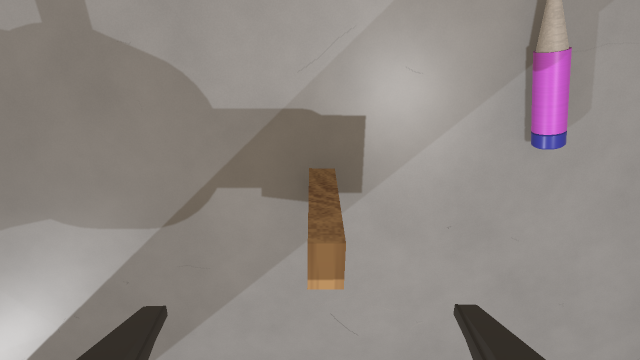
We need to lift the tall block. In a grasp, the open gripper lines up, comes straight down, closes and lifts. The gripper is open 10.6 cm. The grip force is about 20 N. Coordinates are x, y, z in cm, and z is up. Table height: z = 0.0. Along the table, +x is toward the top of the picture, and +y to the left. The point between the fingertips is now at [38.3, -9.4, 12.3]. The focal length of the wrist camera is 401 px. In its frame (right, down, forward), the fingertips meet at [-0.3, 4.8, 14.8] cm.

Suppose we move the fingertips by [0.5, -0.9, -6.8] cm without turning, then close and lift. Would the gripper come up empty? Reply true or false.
false
